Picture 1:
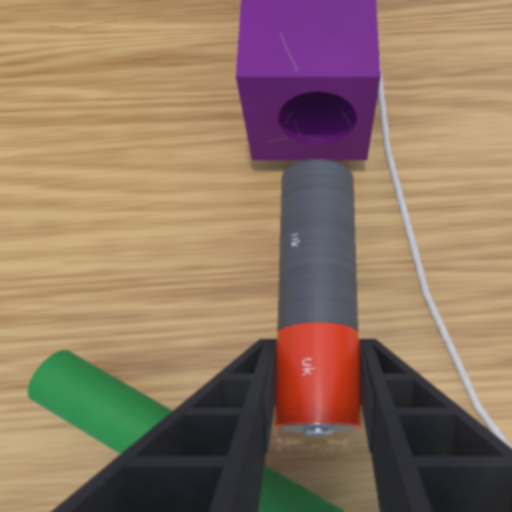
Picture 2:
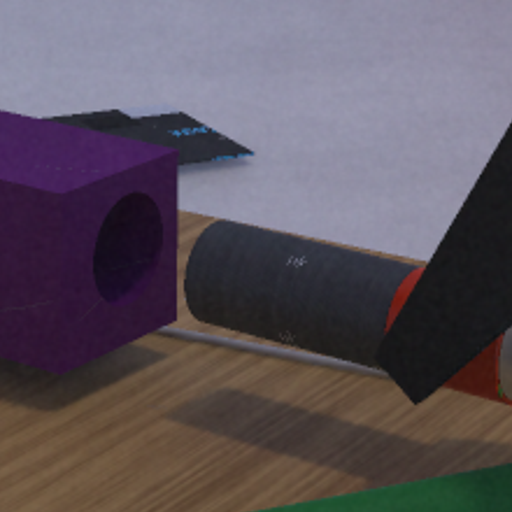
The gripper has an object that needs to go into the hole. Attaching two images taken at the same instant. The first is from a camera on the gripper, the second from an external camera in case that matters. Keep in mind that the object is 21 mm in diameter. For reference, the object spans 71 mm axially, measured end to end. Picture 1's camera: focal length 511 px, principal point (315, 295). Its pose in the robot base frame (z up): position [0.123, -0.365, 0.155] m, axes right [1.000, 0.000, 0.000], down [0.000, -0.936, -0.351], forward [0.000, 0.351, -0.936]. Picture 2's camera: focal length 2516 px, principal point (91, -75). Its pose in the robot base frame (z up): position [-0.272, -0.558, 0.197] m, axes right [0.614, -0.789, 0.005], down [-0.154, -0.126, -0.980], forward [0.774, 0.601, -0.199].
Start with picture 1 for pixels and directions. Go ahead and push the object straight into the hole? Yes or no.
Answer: Yes. It's lined up and straight, so guide it straight in.
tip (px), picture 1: (317, 179)
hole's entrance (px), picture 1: (317, 119)
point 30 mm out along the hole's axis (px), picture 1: (317, 206)
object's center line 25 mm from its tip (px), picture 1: (317, 258)
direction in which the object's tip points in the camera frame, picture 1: [0.00, -0.94, 0.35]
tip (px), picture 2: (213, 270)
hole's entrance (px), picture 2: (128, 249)
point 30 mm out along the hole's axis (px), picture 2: (249, 279)
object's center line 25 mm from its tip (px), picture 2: (318, 297)
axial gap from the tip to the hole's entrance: 21.3 mm
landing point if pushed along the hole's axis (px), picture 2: (128, 249)
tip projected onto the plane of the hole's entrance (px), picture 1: (317, 119)
